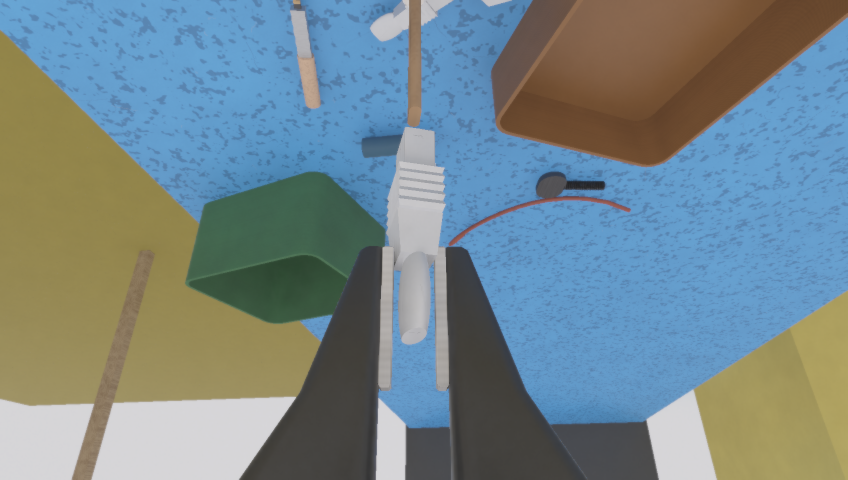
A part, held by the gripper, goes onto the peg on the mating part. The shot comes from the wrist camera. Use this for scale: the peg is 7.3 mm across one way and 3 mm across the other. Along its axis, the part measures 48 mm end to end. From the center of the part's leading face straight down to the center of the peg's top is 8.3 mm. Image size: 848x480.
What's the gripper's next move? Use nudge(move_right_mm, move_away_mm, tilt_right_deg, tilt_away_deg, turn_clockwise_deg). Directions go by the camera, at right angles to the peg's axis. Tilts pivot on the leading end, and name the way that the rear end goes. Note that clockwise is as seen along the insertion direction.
nudge(-0.1, -0.2, 0, 0, -6)
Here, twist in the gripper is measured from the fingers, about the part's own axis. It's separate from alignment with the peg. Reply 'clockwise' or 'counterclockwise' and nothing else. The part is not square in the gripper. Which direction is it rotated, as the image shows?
clockwise
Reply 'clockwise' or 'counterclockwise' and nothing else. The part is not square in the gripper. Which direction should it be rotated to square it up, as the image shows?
counterclockwise
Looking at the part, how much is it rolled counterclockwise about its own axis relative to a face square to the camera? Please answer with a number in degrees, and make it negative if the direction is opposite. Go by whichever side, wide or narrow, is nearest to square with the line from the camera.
-12.4
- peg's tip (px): (414, 116)
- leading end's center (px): (414, 143)
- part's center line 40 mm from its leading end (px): (414, 299)
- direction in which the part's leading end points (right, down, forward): [0.00, -0.88, 0.48]
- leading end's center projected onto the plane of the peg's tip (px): (414, 117)
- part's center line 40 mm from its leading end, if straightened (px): (414, 299)
